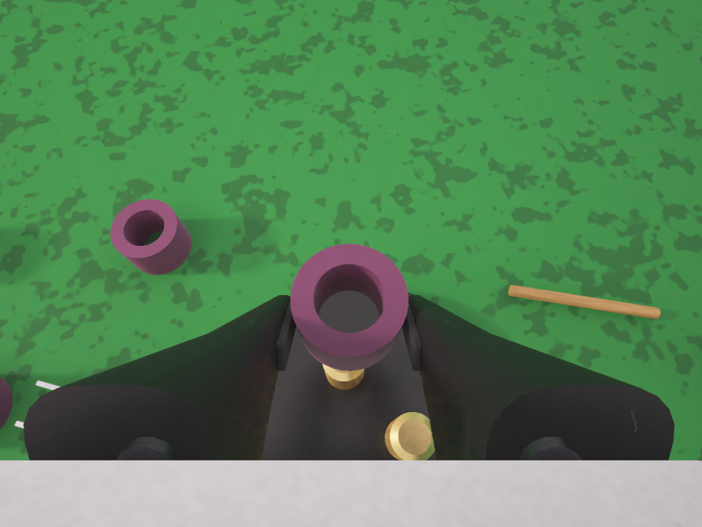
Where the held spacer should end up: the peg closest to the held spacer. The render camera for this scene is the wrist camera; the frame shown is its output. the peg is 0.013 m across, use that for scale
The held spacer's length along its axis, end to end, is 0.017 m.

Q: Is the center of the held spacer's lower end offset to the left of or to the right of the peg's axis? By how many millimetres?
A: Right, 1 mm
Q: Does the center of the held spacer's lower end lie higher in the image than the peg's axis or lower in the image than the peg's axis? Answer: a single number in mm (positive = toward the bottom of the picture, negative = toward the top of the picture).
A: -4
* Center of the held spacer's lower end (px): (348, 319)
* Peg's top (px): (344, 357)
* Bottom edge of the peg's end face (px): (344, 373)
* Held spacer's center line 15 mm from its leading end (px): (349, 300)
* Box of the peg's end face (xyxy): [328, 341, 359, 373]
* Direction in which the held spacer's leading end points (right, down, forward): [-0.01, 0.39, 0.92]
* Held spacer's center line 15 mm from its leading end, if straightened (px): (348, 300)
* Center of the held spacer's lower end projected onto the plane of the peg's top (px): (348, 344)
